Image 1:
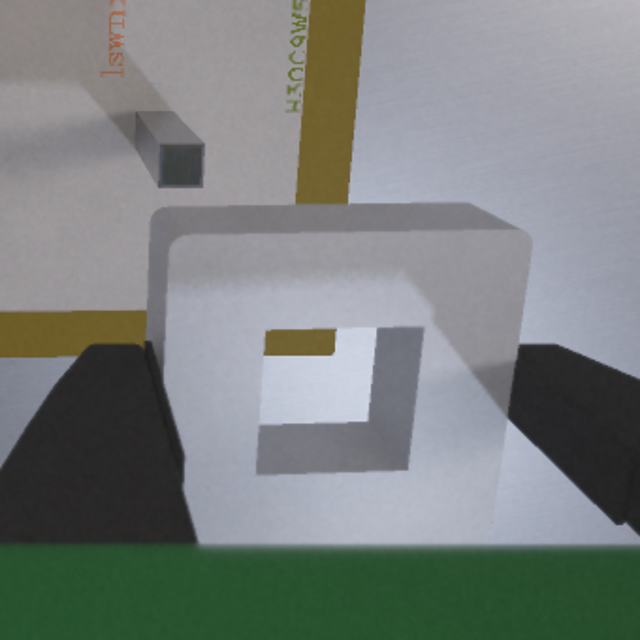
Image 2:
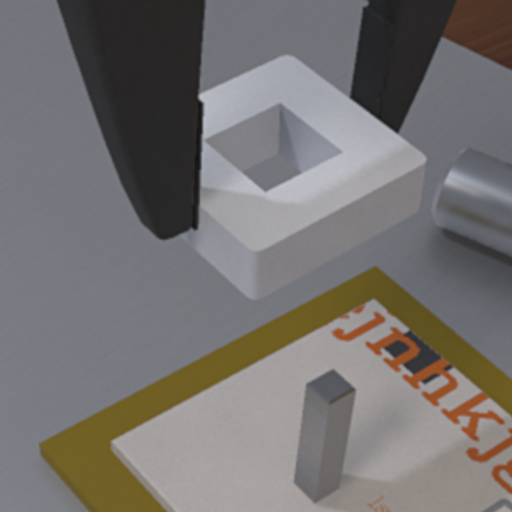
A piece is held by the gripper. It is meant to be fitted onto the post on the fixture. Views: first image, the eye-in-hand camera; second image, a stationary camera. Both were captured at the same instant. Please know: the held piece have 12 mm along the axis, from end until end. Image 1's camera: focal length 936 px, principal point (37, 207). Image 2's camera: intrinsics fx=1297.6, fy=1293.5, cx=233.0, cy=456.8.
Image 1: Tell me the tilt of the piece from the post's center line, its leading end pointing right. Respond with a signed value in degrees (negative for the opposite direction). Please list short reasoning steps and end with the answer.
Leading end at (303, 358)
10 mm back along its center line: (333, 395)
If it were straight, that would be at (329, 395)
The difference has a component of 3.7 px right
At about 8.78 px/mm, that's 3.7 / 8.78 = 0.4 mm
Its tail end leans asin(0.4 / 10) = 2° that way, so its leading end points left
So: -2
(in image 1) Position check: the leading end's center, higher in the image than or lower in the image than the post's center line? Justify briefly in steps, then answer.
Leading end at (303, 358), post at (182, 166)
Gap along the axis ≈ 44.3 mm
Pushed straight on, it lands at (227, 249)
Its miss has a component of 83.2 px toward the bottom of the picture
Scale that way ≈ 5.78 px/mm
Offset = 83.2 / 5.78 = 14.4 mm
So: Lower
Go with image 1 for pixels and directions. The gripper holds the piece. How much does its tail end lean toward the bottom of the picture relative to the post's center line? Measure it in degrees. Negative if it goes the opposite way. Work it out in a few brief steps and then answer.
Leading end at (303, 358)
10 mm back along its center line: (333, 395)
If it were straight, that would be at (329, 395)
The difference has a component of 0.2 px toward the bottom of the picture
At about 8.09 px/mm, that's 0.2 / 8.09 = 0.0 mm
Its tail end leans asin(0.0 / 10) = 0° that way
So: 0
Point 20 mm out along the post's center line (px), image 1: (205, 197)
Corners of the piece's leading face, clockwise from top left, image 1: (149, 206), (479, 201), (441, 495), (140, 505)
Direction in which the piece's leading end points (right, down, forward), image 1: [-0.06, -0.26, 0.96]
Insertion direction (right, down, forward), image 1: [-0.02, -0.26, 0.97]
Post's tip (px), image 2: (331, 384)
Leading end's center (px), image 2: (271, 196)
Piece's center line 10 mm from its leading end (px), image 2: (272, 153)
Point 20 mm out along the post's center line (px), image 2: (341, 316)
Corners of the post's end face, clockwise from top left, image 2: (310, 382), (333, 369), (353, 387), (329, 400)
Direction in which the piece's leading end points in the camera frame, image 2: [-0.01, 0.61, 0.79]
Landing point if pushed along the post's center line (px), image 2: (257, 360)
